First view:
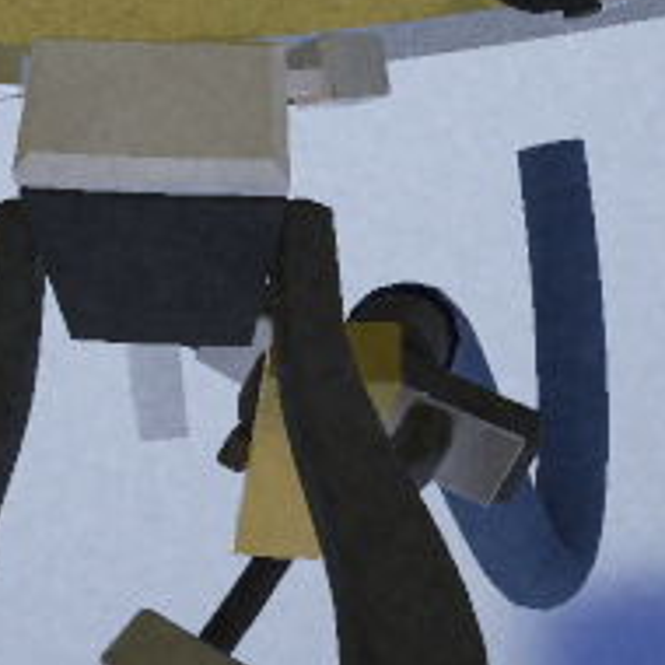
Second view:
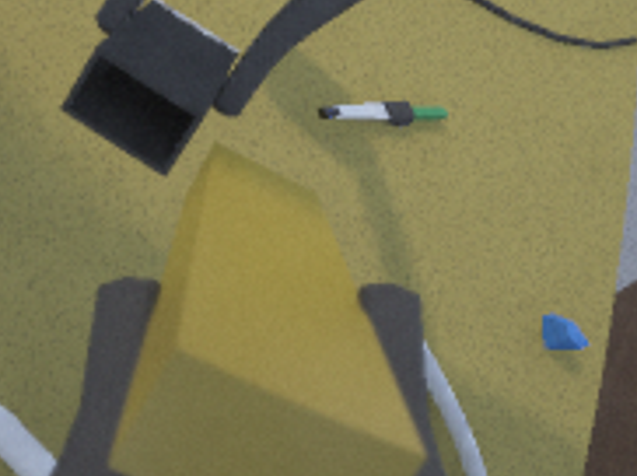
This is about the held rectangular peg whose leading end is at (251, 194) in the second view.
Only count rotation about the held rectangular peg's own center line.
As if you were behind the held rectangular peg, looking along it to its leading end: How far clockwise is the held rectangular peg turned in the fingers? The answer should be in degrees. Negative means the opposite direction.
26.5
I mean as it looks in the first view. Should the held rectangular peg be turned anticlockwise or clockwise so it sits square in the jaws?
clockwise
